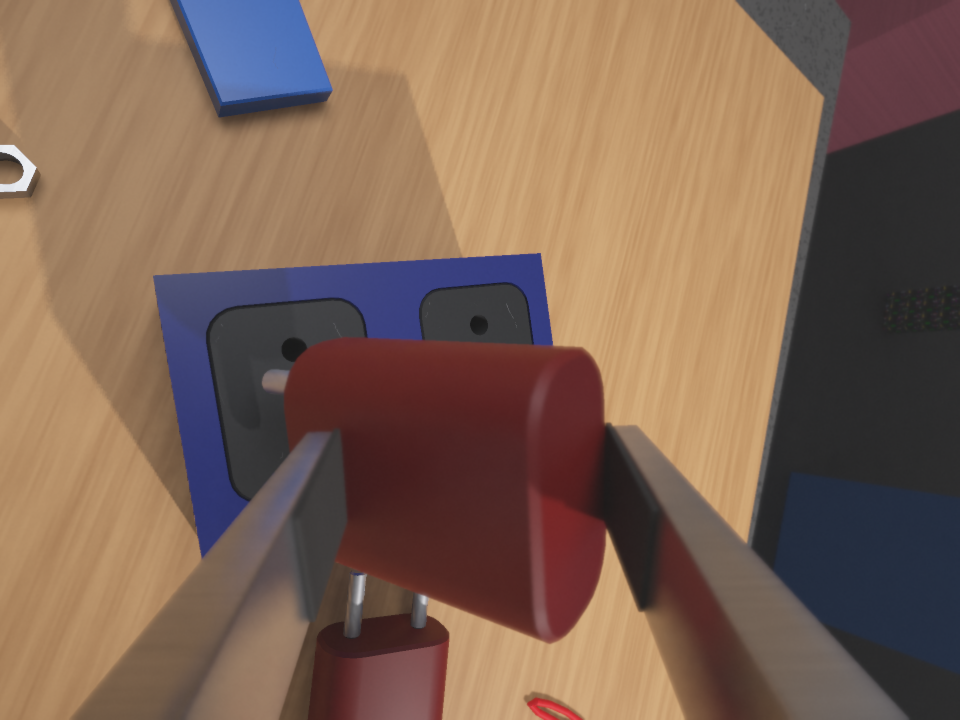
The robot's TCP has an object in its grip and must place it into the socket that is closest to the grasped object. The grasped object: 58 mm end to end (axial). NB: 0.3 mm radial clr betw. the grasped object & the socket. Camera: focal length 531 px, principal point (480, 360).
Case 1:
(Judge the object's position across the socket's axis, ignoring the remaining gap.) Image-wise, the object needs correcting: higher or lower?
Higher

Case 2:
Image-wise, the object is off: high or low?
Low

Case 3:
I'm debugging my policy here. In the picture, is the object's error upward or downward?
Downward

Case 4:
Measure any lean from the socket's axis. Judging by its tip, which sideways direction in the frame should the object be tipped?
Right

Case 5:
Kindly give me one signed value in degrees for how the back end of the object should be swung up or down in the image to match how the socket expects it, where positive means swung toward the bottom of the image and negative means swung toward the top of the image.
-4.1°

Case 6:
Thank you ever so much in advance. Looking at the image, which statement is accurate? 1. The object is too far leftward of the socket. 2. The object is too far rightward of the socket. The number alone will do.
1

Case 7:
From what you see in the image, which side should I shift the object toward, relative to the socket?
The right

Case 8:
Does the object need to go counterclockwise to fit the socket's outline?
No
